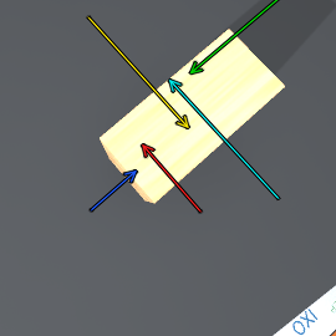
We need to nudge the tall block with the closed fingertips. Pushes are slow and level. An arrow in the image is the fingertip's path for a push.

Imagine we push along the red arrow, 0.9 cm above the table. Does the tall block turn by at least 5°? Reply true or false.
true
